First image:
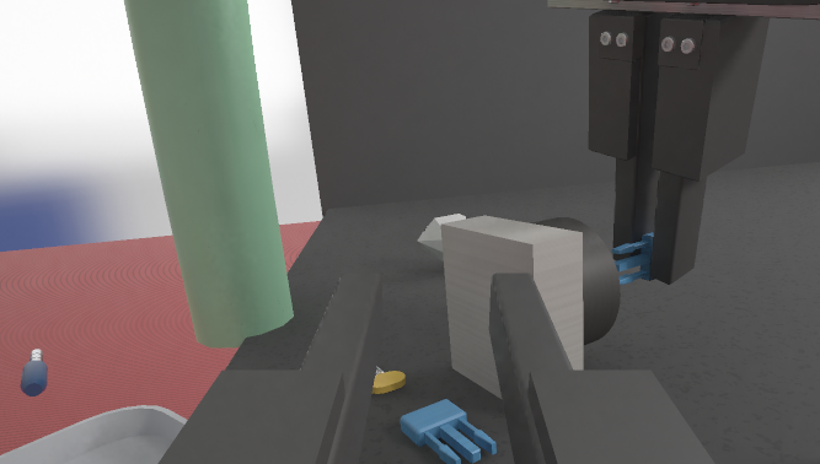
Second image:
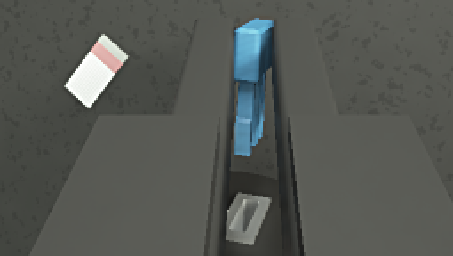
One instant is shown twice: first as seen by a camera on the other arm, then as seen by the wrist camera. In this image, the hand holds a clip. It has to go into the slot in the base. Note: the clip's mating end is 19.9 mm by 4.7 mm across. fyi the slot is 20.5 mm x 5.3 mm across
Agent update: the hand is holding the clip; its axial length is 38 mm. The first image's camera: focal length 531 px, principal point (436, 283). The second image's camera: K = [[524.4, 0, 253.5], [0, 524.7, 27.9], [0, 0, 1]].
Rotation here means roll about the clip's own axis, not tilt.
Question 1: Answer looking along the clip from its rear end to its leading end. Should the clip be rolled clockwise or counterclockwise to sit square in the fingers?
counterclockwise
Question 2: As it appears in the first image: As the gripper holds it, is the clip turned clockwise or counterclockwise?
counterclockwise
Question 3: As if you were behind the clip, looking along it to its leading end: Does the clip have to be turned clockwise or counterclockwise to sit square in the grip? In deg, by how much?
counterclockwise, 13.0°
